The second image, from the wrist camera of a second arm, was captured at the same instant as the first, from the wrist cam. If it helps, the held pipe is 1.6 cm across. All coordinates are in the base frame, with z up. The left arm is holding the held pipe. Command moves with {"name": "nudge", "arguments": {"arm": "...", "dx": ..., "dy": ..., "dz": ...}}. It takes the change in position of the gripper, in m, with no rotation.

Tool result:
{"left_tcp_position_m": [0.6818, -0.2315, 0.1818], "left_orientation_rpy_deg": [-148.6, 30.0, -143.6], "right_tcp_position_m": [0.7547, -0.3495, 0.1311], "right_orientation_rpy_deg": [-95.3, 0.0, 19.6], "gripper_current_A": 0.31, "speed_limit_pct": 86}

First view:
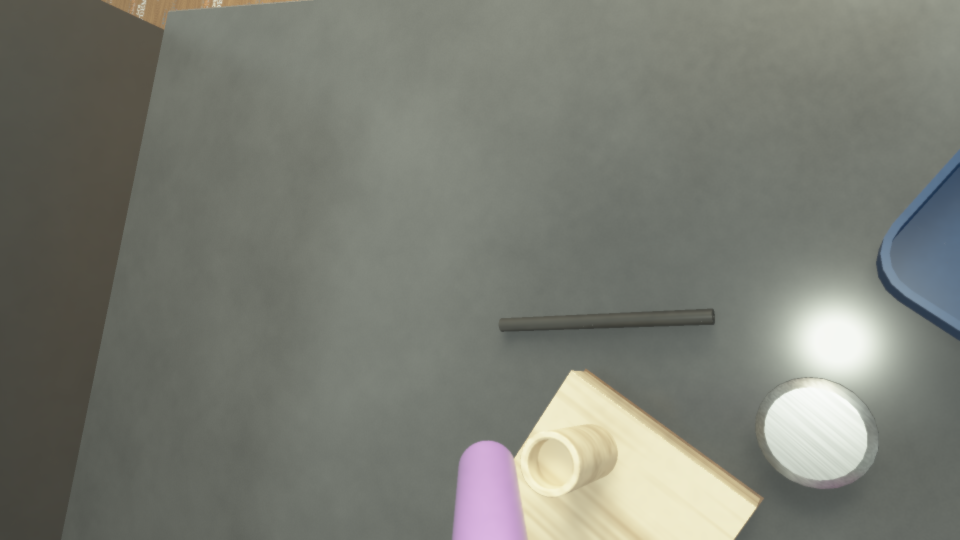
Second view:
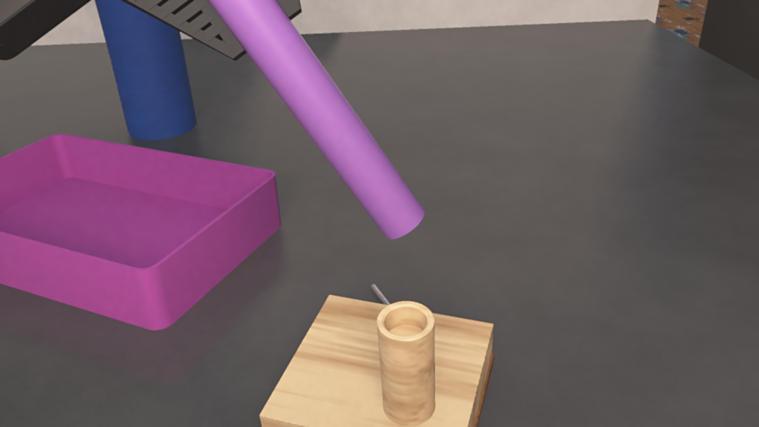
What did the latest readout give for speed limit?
86%
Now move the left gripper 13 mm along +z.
{"name": "nudge", "arguments": {"arm": "left", "dx": 0.0000, "dy": 0.0000, "dz": 0.0130}}
